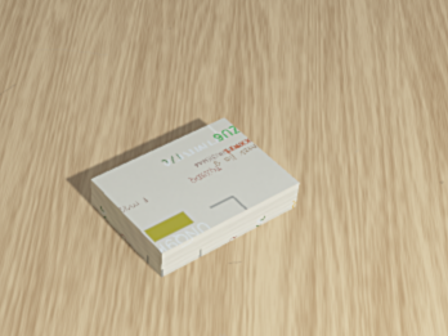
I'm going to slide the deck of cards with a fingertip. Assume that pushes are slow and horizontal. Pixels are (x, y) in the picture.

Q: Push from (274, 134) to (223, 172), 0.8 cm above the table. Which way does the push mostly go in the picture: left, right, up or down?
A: left

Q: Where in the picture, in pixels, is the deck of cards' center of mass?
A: (194, 193)

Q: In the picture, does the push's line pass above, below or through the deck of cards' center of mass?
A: Through it

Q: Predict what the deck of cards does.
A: It slides along with almost no turn.
